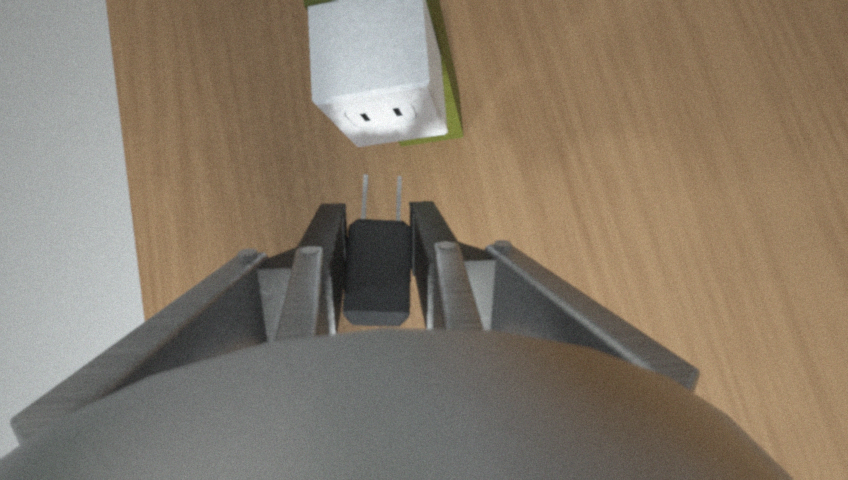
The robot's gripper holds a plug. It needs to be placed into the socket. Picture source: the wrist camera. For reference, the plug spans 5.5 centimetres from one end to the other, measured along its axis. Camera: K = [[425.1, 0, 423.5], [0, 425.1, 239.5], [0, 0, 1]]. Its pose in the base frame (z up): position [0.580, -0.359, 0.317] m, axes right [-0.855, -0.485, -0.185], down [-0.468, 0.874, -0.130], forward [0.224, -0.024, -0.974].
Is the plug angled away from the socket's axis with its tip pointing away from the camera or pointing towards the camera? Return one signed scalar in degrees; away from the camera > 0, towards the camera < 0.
10
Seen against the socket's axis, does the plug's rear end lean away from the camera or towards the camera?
towards
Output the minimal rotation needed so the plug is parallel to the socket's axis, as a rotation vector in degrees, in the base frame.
[-9, -6, 3]
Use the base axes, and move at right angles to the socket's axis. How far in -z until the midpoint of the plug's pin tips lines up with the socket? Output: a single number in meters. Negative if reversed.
-0.005
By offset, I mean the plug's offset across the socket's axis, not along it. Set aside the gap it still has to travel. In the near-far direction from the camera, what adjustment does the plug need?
Move it nearer the camera.
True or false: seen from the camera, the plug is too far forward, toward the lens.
False
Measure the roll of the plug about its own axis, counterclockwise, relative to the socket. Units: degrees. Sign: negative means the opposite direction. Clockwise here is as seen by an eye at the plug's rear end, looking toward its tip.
-17
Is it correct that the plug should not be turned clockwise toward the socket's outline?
Yes
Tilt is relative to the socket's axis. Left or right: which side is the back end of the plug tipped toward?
Left
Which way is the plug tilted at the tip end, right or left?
Right
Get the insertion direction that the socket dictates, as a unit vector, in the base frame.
[0.56, -0.83, 0.00]
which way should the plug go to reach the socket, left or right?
right
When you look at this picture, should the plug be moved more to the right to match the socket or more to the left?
right
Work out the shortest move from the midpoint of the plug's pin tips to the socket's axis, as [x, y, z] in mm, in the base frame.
[-2.0, -1.4, 4.8]
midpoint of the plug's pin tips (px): [382, 178]
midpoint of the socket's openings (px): [381, 114]
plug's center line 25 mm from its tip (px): [379, 240]
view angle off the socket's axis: 65 deg
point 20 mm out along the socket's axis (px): [384, 165]
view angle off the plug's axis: 63 deg
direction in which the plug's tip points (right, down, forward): [0.01, -0.94, 0.33]
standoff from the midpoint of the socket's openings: 0.023 m
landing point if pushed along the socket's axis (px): [378, 120]
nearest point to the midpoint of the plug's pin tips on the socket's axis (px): [385, 174]
